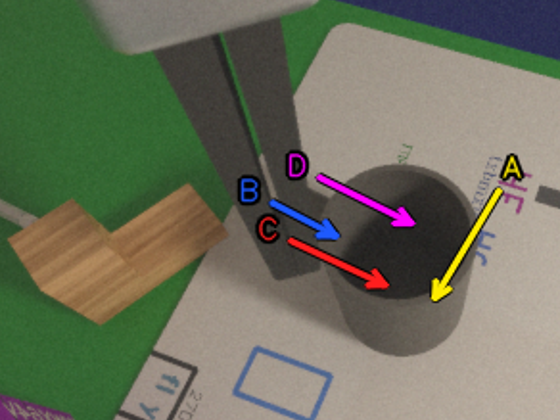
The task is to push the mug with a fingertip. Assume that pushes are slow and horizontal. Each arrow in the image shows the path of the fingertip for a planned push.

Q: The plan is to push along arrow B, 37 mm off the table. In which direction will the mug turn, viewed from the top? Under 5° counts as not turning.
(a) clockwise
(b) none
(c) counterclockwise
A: b
